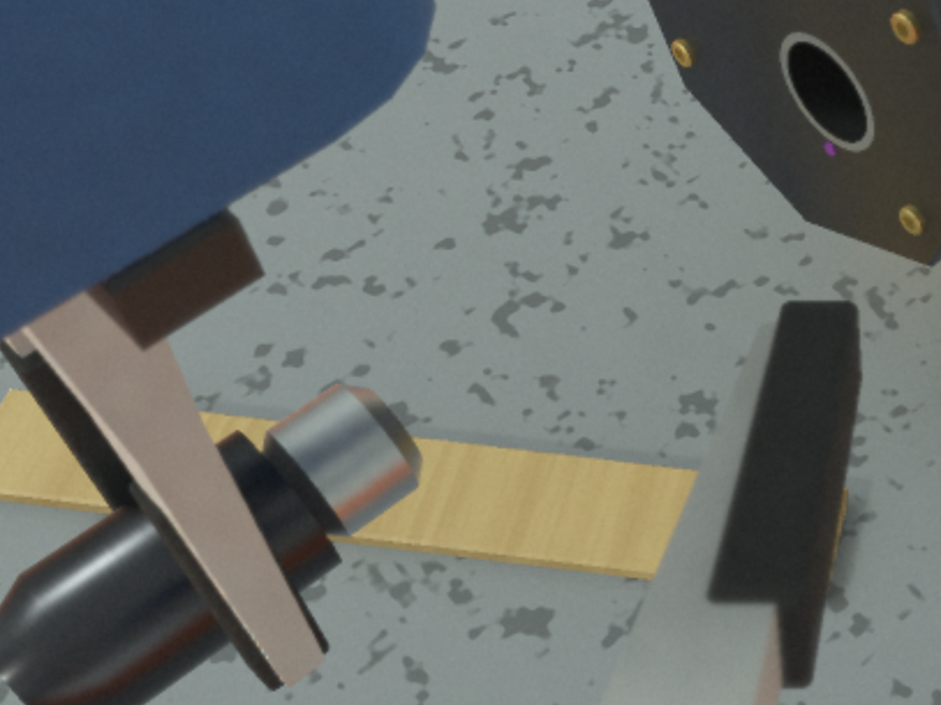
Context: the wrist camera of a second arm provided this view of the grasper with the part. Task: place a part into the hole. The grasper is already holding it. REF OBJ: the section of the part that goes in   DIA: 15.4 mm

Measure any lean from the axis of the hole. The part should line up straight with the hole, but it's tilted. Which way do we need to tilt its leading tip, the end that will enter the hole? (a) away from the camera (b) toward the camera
a
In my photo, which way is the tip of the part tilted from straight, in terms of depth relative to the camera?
Toward the camera
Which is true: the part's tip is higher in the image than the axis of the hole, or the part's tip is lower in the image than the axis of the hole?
lower
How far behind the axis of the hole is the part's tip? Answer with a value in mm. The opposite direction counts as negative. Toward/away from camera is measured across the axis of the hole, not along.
3.7
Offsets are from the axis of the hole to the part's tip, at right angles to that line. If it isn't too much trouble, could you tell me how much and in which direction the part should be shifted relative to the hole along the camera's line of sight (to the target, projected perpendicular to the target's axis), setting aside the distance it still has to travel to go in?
3.7 mm toward the camera
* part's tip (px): [394, 424]
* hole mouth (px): [826, 92]
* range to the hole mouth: 24.2 cm
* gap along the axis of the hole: 70.8 mm
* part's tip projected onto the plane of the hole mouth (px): [831, 120]
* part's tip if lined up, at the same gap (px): [381, 397]
